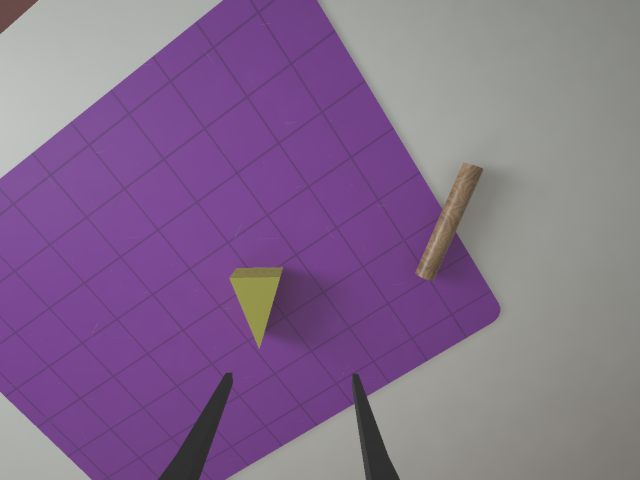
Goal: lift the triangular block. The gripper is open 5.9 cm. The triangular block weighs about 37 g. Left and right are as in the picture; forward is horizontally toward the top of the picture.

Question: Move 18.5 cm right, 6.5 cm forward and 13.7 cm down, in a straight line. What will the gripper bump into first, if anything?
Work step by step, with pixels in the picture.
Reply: Path of the gripper's tip: [292, 378] to [519, 208]
Height above the table: 15.7 cm to 2.0 cm
Nothing is in the way.
Answer: Nothing

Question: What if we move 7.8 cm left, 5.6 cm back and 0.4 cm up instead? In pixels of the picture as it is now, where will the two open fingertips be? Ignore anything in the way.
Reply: [84, 479] and [199, 479]

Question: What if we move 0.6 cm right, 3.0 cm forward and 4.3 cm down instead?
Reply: [257, 287] and [356, 288]
